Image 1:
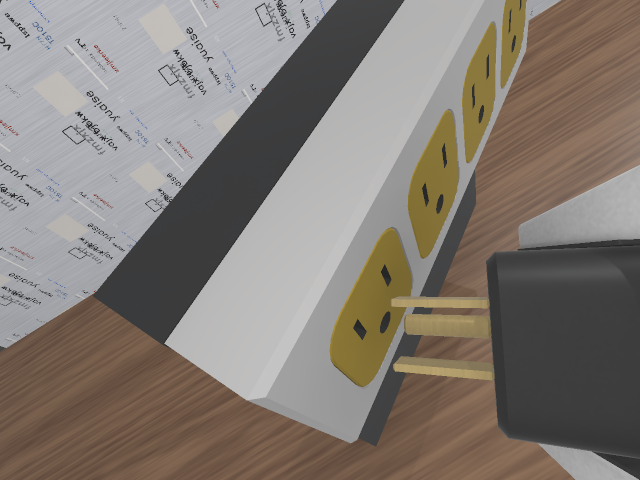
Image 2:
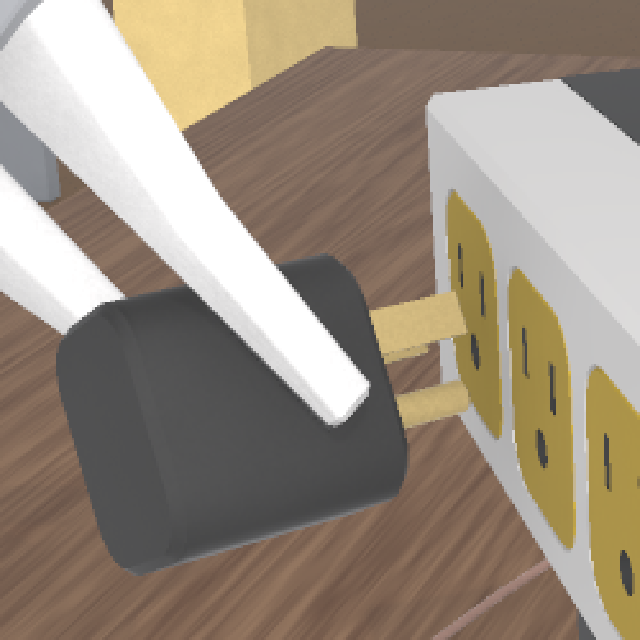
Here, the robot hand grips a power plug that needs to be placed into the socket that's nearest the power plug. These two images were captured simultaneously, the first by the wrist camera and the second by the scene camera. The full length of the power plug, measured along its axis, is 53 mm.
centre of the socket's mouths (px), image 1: [379, 312]
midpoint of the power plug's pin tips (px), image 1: [400, 328]
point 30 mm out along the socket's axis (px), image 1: [539, 372]
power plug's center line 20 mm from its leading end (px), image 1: [501, 332]
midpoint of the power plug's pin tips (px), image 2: [451, 356]
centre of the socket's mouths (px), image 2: [473, 313]
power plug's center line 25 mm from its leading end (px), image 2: [299, 395]
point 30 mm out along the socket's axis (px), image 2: [266, 341]
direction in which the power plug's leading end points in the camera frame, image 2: [0.86, -0.21, 0.46]
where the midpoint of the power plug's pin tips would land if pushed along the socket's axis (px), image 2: [475, 353]
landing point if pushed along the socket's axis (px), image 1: [385, 322]

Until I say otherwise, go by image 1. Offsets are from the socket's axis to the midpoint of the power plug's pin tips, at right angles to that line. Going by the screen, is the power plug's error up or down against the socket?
The error is down on the screen.

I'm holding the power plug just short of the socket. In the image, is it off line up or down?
down

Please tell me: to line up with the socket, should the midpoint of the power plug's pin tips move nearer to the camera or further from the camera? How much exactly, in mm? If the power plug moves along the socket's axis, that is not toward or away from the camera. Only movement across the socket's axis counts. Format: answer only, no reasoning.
6 mm nearer

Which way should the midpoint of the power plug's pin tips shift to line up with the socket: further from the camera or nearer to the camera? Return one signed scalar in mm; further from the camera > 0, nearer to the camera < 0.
-6

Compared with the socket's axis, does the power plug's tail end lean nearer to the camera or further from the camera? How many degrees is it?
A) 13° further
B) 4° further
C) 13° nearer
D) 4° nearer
B

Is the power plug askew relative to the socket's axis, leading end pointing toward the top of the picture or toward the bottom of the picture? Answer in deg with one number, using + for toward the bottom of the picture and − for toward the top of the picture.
19

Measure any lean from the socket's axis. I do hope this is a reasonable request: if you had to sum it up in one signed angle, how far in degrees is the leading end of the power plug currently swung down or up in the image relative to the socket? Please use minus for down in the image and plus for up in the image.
-19°

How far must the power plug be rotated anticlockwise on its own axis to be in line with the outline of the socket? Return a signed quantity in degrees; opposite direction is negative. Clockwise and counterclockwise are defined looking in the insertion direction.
-30

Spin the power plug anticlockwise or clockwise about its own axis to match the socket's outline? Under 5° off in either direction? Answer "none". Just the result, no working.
clockwise
